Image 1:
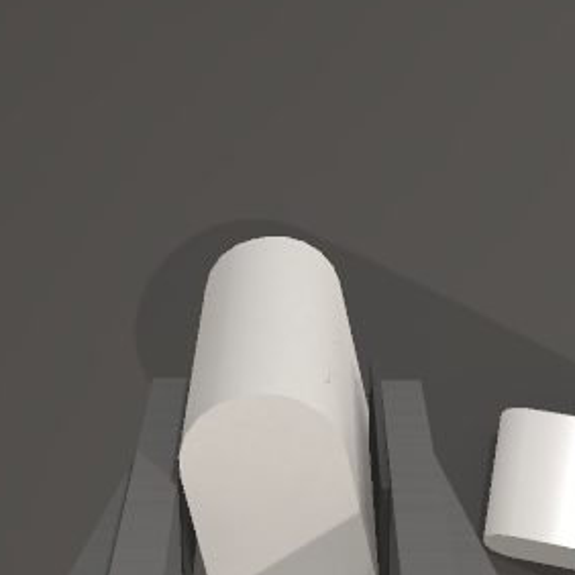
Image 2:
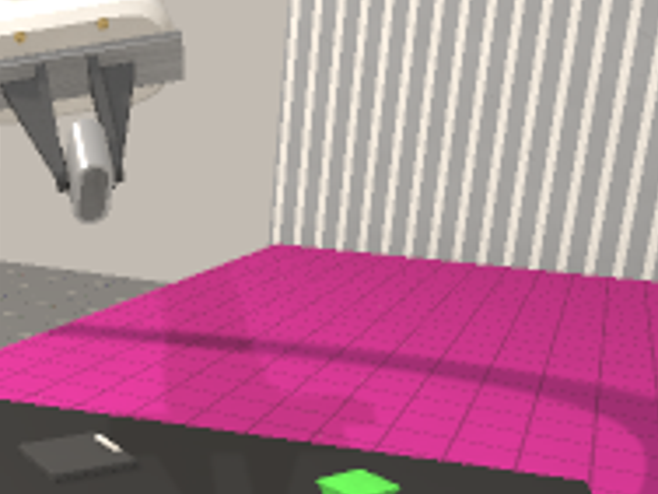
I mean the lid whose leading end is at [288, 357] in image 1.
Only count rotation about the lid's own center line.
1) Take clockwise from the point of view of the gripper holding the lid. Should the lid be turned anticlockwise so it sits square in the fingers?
No
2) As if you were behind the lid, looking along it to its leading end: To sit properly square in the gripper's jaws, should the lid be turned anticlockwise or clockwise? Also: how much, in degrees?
11.7° clockwise
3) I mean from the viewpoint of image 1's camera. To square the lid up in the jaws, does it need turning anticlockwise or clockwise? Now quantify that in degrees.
11.7° clockwise
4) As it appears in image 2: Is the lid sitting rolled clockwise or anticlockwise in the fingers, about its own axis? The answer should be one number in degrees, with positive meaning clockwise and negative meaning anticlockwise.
+11.7
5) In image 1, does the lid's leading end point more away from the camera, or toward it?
Away
